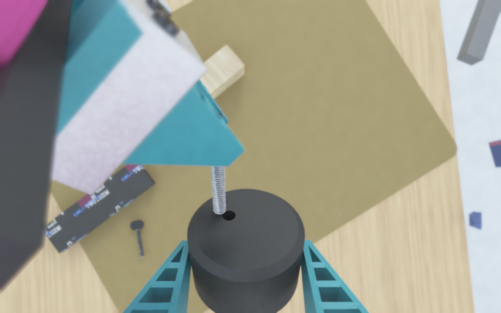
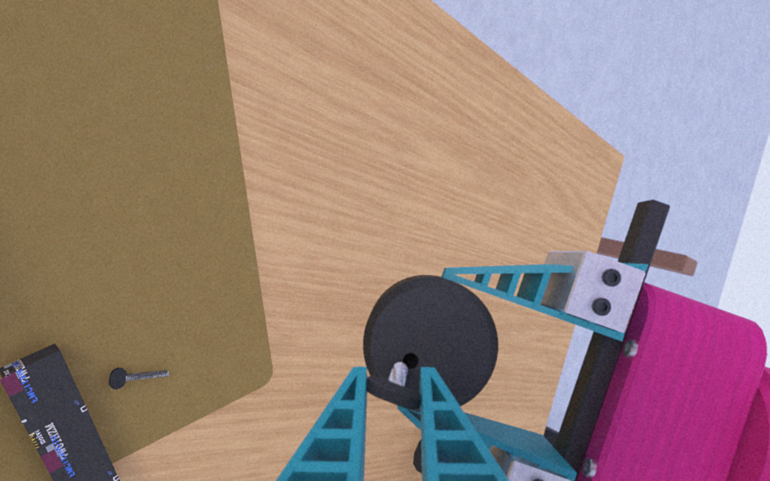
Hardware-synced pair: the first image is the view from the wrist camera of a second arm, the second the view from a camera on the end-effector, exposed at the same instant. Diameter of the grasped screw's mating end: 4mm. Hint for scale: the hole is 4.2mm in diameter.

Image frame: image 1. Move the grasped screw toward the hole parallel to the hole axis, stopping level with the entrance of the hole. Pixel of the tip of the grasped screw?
[219, 211]

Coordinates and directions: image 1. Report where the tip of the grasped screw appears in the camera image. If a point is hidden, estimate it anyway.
[219, 210]

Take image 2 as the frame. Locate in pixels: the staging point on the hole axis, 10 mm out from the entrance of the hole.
[411, 368]

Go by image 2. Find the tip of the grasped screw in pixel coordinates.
[400, 369]

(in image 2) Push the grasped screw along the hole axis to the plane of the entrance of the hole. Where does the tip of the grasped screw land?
[400, 369]

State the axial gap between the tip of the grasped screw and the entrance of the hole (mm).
0

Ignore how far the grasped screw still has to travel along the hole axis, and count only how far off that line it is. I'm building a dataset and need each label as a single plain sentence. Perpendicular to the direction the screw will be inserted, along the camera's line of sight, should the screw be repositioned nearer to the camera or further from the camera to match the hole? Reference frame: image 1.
It should be repositioned nearer to the camera.

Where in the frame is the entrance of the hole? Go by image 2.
[410, 360]

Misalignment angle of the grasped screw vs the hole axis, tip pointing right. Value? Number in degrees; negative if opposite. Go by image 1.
-1

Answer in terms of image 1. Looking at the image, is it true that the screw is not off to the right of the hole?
Yes

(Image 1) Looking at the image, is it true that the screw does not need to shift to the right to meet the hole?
No

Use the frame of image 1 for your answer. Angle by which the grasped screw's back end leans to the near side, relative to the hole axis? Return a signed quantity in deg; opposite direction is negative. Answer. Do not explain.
-4

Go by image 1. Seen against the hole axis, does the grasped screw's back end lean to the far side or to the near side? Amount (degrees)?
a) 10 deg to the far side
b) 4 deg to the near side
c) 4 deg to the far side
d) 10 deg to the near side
c

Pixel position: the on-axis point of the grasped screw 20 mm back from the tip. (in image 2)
[395, 384]

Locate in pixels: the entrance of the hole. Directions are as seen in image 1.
[229, 215]

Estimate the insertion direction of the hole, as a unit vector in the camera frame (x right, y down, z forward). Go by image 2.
[0.02, 0.03, 1.00]

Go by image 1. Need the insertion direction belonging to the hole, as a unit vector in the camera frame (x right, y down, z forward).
[-0.01, 0.78, 0.62]

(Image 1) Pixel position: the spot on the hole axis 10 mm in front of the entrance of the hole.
[228, 192]
